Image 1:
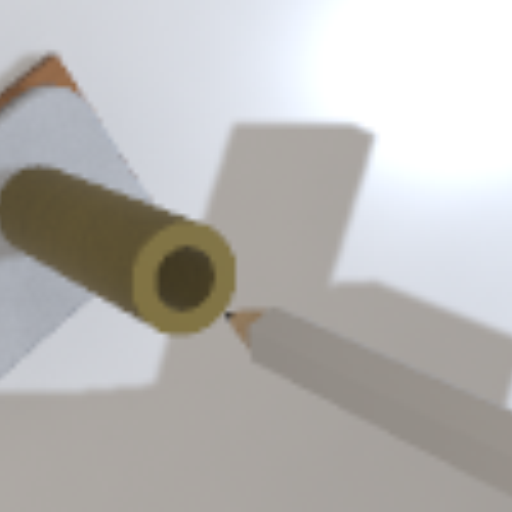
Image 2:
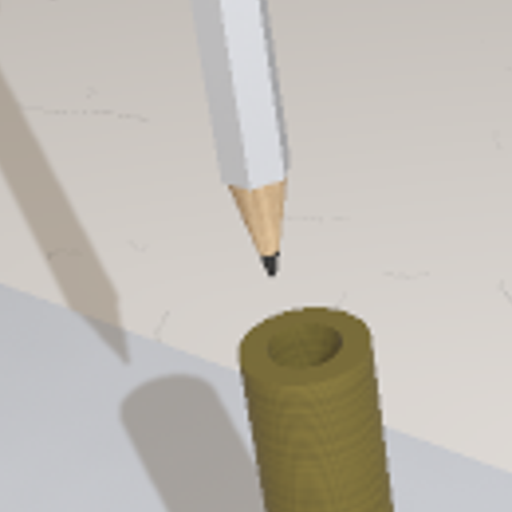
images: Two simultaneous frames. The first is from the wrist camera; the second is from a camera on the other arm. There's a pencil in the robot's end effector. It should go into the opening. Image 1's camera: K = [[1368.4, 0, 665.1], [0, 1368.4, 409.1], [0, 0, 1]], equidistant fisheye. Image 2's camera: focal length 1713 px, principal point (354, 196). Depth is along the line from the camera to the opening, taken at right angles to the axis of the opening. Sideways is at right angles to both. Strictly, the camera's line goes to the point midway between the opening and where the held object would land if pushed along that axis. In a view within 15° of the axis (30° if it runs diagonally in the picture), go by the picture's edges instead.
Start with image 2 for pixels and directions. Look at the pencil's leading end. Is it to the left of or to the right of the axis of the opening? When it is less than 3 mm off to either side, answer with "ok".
ok
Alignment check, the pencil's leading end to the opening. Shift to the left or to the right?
right
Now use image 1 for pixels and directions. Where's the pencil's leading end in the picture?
(227, 314)
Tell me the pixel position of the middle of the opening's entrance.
(185, 279)
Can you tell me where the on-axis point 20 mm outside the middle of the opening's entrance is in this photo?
(251, 310)
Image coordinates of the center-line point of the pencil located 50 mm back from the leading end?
(450, 422)
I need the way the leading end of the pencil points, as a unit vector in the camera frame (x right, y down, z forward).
[-0.68, -0.26, 0.68]
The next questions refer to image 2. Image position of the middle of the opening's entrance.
(304, 345)
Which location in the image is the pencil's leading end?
(272, 275)
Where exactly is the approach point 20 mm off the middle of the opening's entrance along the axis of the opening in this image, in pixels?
(281, 193)
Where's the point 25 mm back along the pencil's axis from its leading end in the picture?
(239, 69)
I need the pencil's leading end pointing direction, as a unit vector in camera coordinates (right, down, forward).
[0.11, 0.86, 0.50]
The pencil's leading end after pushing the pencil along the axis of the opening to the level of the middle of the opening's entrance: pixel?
(285, 356)
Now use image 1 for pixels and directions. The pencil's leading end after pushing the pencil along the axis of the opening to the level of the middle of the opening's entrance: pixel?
(193, 297)
